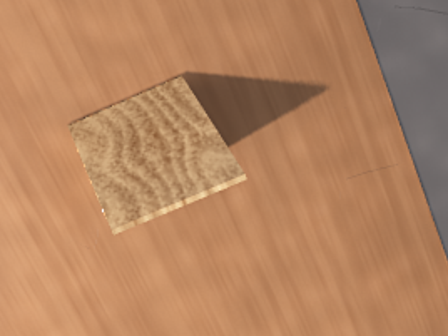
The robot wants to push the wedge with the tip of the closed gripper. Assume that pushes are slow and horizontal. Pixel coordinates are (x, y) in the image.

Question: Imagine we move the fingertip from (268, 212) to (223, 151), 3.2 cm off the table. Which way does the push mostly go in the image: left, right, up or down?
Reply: up

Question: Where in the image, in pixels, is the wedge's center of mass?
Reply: (150, 160)

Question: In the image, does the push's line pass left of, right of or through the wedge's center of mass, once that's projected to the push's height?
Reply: Right of it

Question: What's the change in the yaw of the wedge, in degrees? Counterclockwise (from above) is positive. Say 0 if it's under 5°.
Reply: 40
